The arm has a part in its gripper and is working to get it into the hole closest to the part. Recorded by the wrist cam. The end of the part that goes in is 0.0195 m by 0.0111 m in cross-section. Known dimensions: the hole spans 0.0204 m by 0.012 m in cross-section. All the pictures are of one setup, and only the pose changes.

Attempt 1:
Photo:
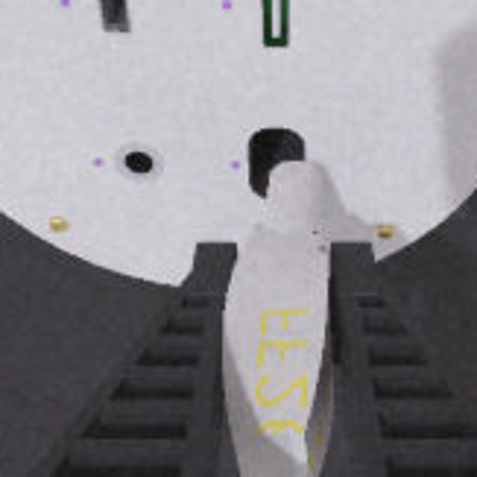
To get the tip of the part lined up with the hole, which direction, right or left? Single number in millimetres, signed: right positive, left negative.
-4.9

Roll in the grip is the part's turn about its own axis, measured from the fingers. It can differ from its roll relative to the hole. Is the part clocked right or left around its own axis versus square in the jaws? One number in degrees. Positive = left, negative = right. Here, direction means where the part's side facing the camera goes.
+5

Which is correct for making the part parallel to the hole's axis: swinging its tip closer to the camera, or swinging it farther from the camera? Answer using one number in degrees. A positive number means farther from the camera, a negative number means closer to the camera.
-1

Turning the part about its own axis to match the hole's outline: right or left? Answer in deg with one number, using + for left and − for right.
-5

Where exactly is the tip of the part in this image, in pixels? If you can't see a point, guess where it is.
[296, 193]

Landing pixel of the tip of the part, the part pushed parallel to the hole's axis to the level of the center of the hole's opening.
[297, 172]

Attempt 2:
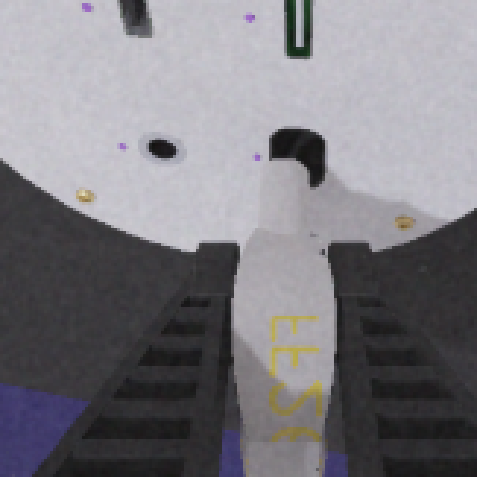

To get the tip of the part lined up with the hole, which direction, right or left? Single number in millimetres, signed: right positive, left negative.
+2.1

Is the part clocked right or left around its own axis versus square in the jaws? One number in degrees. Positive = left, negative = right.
0

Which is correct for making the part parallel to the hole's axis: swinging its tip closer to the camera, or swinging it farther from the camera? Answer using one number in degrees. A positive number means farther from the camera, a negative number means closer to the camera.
-10

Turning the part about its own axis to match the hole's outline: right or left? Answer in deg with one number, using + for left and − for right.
0

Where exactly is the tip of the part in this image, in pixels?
[283, 190]

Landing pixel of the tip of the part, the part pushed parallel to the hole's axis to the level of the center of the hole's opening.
[288, 159]

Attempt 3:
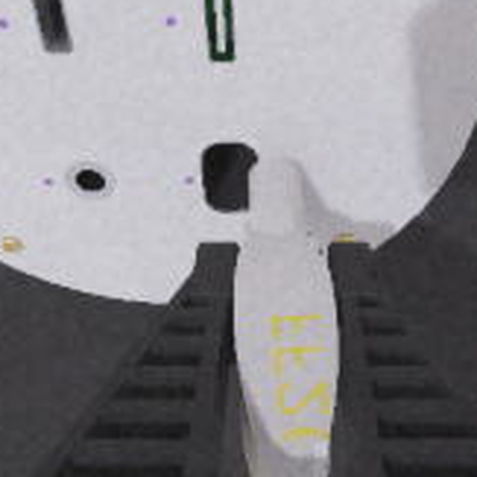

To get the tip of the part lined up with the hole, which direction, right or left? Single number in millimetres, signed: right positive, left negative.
-9.9

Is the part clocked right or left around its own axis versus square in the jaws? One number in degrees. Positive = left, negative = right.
0

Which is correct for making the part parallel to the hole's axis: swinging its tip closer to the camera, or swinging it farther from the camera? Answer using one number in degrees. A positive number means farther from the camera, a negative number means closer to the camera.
0

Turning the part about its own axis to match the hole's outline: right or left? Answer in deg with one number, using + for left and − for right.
0

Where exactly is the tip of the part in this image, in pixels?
[274, 190]

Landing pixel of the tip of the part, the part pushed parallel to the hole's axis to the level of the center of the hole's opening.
[274, 181]

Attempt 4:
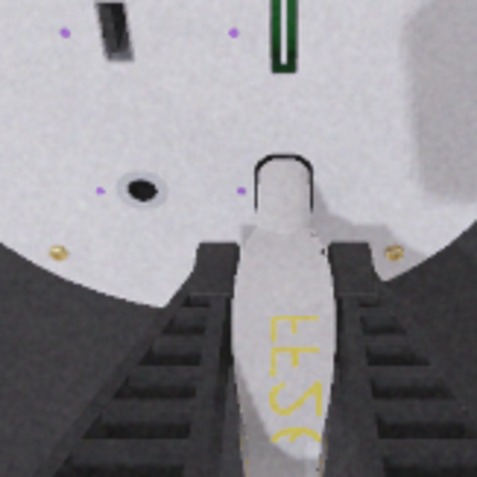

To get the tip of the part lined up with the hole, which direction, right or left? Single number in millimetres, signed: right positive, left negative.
0.0

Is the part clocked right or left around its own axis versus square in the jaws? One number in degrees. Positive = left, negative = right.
0

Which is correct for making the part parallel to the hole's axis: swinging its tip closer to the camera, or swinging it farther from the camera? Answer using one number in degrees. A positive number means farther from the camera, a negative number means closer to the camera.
0

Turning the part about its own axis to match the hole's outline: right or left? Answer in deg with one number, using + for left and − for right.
0

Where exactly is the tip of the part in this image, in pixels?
[283, 190]

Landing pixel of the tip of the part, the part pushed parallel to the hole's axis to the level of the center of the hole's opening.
[283, 190]

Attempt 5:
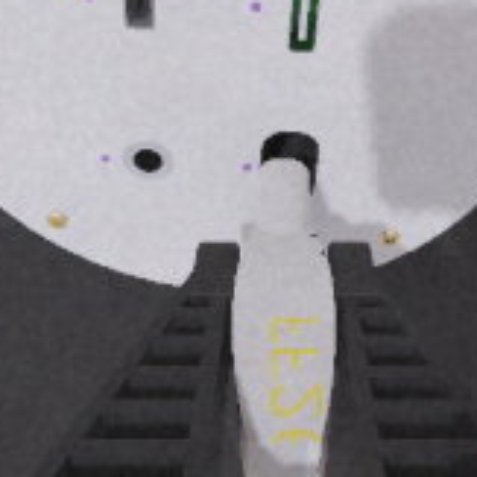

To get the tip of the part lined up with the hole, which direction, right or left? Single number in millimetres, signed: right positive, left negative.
+1.1

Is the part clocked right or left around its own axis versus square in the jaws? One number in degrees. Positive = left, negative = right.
0

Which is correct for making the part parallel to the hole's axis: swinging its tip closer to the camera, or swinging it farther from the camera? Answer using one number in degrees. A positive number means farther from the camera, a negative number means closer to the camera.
0

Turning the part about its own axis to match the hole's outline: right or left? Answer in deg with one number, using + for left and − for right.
-4

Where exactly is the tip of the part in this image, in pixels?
[283, 190]

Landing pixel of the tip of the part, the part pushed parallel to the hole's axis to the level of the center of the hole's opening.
[283, 173]
